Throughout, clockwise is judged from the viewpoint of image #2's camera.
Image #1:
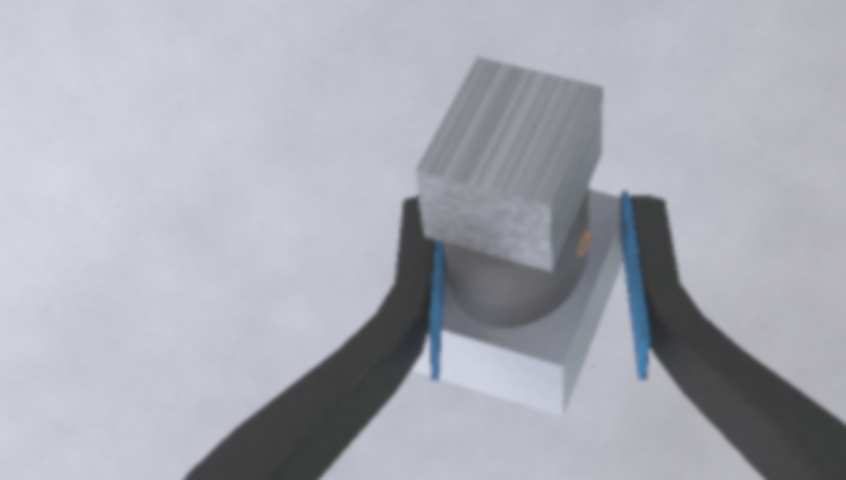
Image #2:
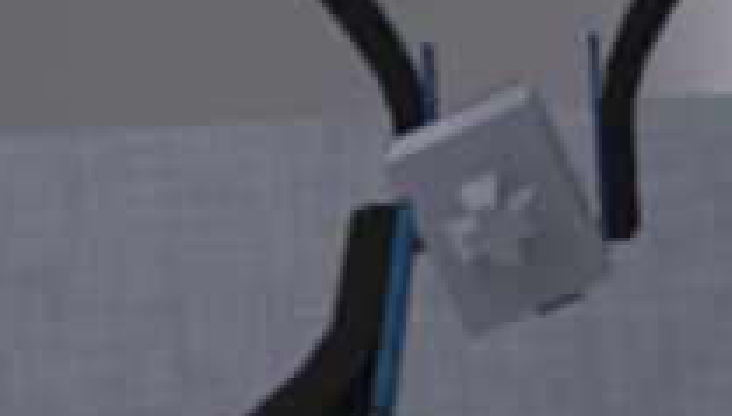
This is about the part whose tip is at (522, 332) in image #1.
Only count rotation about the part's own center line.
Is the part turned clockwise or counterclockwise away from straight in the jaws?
Counterclockwise
